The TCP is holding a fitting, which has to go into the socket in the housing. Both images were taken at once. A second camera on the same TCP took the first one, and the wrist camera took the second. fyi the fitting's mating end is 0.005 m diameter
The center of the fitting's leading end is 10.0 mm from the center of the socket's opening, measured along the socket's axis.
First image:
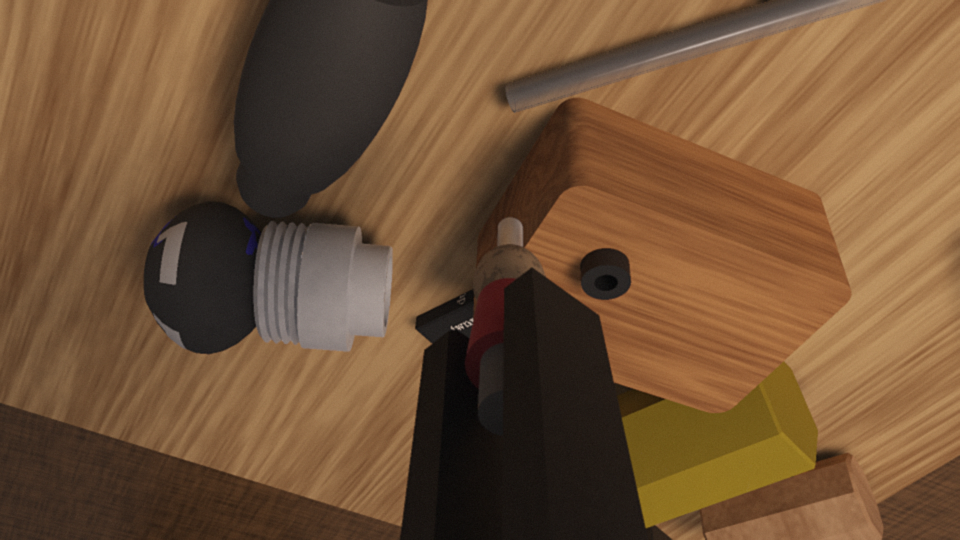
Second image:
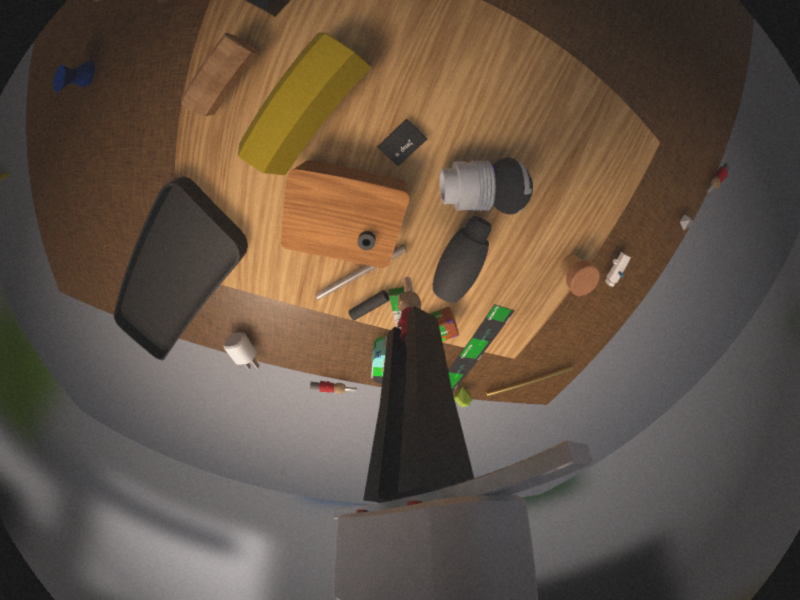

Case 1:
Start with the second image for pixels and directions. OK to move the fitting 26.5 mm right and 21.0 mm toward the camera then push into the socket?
No. That move goes the wrong way. Tilt the fitting's rear end 12° toward the camera, pivoting on its tip. Move the fitting 26.5 mm left and 21.0 mm toward the camera. Then slide it straight in.
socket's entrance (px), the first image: (606, 282)
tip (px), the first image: (510, 227)
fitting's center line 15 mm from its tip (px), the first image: (509, 267)
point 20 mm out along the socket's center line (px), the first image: (611, 350)
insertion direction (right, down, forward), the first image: [0.04, -0.71, 0.70]
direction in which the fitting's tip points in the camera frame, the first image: [0.03, -0.54, 0.84]
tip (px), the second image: (407, 279)
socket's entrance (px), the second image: (366, 242)
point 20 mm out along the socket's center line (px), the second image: (363, 257)
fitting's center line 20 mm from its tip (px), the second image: (409, 303)
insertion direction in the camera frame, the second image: [-0.04, -0.63, 0.78]
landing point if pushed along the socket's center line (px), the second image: (406, 271)
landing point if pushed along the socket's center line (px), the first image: (510, 195)

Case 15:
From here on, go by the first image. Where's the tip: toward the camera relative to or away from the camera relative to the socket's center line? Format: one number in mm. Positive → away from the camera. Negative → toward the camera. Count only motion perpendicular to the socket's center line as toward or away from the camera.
-27.3

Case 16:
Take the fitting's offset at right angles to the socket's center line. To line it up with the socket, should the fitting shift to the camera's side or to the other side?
the other side
